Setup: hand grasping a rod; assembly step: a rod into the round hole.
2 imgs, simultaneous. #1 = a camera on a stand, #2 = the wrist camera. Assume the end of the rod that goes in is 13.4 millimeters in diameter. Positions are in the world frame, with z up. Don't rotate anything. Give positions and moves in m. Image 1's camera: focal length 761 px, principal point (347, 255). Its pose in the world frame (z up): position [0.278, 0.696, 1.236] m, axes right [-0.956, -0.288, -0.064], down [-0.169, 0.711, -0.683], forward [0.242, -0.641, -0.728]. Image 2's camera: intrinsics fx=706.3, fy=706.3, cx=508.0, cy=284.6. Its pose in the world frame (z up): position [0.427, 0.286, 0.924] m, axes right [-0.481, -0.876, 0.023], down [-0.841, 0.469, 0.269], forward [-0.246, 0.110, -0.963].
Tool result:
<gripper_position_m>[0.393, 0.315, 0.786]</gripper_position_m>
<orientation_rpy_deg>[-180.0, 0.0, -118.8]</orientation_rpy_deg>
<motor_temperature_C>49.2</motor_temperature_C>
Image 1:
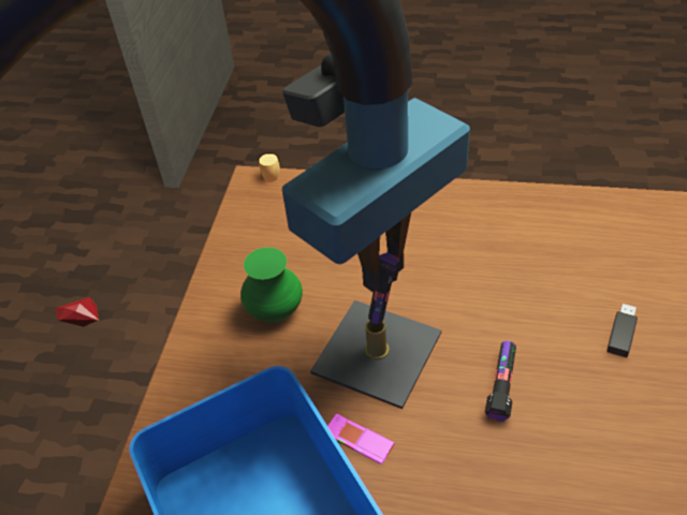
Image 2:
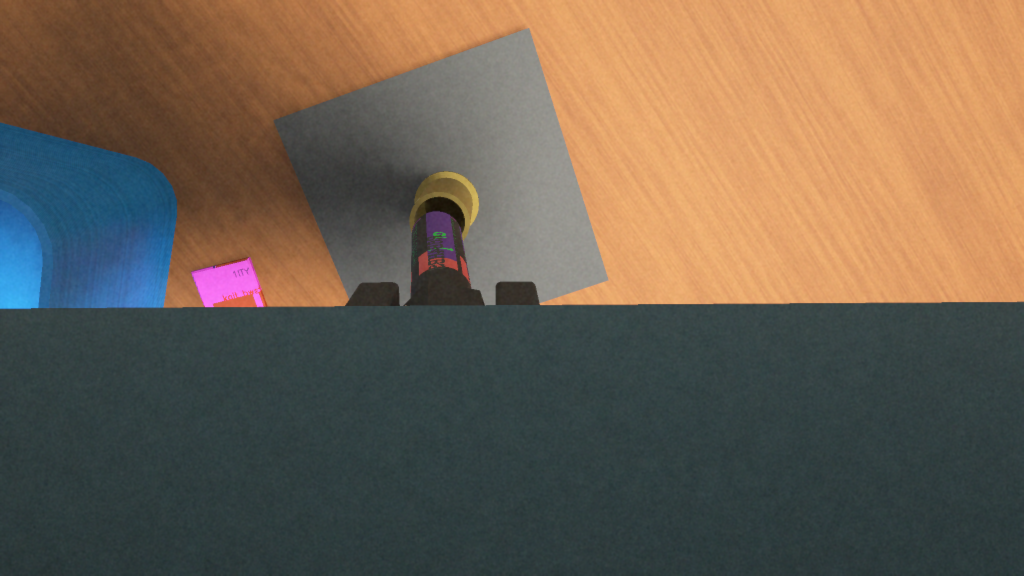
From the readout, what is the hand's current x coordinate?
0.393
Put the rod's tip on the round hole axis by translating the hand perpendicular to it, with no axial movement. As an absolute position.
[0.394, 0.314, 0.786]
